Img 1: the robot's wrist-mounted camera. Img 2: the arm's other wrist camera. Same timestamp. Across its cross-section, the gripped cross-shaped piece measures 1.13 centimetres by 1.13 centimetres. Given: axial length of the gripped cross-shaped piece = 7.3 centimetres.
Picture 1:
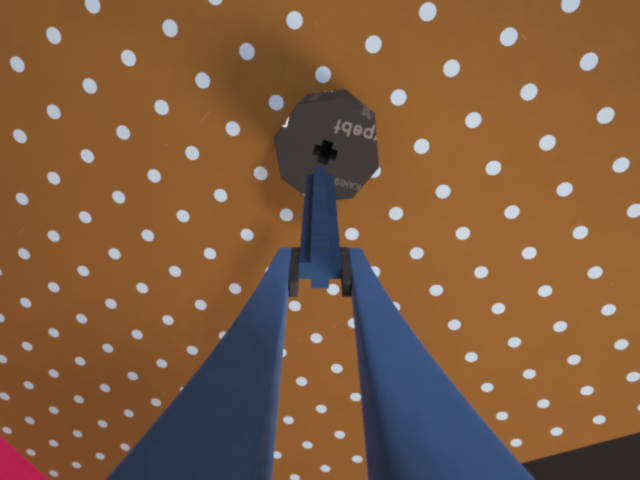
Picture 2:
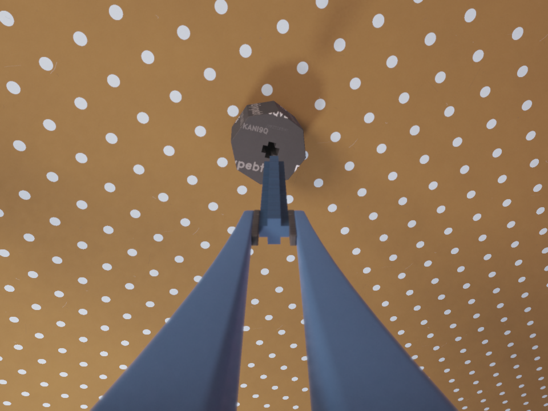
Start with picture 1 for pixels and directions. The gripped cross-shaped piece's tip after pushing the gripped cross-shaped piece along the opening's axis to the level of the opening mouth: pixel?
(327, 158)

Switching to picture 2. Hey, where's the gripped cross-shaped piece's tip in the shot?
(274, 165)

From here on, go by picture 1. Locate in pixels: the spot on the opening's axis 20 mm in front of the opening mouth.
(321, 163)

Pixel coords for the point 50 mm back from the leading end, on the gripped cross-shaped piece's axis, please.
(320, 232)

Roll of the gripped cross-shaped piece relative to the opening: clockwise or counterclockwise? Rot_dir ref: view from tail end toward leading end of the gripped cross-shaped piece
counterclockwise

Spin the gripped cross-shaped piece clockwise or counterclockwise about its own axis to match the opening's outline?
clockwise

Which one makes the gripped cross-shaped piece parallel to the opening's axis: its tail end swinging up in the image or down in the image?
up

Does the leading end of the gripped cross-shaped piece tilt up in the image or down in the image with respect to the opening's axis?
up

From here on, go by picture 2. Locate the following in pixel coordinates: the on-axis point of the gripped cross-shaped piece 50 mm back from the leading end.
(274, 203)

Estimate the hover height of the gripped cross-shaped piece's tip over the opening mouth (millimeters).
35.2 mm

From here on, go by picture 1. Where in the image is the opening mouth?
(325, 152)

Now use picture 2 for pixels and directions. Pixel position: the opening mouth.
(270, 150)

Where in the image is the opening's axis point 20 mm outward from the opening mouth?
(273, 160)

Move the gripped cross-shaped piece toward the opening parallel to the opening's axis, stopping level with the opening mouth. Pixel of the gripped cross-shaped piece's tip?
(268, 146)

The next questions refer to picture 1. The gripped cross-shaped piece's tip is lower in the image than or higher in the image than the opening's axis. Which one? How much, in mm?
lower, 3.1 mm

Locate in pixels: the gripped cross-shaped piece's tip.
(320, 180)

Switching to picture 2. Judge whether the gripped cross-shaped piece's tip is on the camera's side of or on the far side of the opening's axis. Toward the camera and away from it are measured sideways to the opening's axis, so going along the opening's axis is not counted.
camera's side

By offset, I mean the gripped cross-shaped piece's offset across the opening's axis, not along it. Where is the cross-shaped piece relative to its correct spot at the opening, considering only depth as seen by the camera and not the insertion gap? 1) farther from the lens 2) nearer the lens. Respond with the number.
2
